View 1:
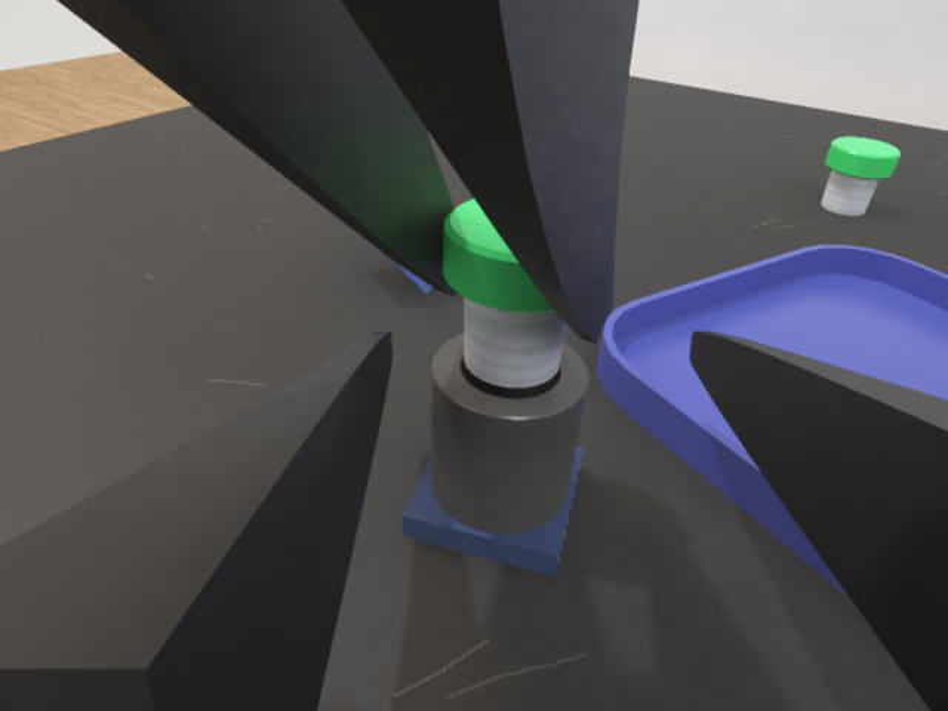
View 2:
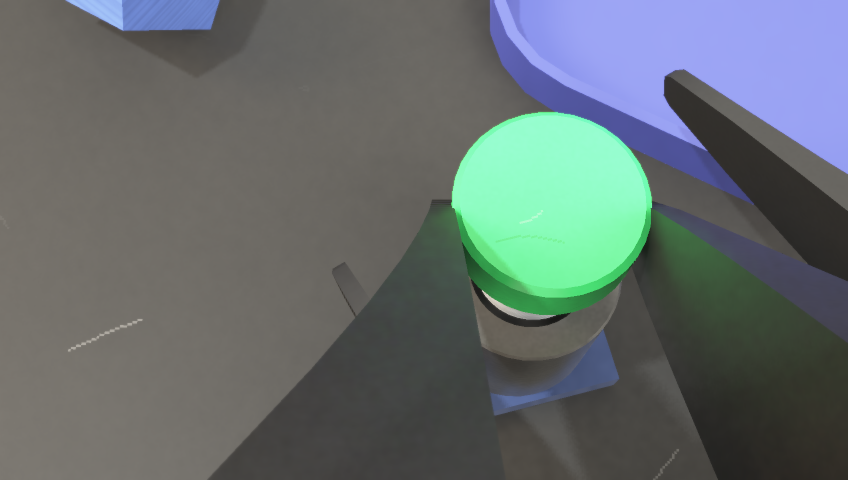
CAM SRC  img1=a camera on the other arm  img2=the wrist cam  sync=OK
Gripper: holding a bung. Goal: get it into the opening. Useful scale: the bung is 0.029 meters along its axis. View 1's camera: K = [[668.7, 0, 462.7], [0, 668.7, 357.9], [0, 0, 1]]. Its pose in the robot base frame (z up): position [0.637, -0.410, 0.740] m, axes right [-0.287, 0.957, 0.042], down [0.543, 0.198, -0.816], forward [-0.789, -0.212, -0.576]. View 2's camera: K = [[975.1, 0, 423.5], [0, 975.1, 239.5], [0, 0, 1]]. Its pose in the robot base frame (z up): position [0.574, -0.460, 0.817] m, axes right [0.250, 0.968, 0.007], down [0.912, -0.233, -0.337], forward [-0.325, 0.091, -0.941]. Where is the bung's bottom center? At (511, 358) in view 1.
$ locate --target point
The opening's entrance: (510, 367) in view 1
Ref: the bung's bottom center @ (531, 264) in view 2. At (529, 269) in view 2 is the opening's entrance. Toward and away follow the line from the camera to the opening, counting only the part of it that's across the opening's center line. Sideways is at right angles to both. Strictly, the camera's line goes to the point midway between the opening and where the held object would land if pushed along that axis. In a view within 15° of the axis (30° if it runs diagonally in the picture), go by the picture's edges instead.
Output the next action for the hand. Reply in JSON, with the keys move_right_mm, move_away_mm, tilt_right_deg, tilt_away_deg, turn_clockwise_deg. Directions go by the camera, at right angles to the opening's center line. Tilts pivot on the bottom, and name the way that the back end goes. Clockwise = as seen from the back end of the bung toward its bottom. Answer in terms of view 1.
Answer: {"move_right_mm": -0.1, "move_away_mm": 0.0, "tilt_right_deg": 0, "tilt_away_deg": 0, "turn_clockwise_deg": 0}
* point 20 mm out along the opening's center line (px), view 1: (519, 277)
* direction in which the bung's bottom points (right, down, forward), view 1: [-0.04, 0.82, 0.57]
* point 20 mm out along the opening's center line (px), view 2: (544, 227)
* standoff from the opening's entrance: 0.21 cm
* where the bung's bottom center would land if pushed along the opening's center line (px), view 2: (529, 268)
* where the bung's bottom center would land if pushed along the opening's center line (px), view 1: (510, 367)
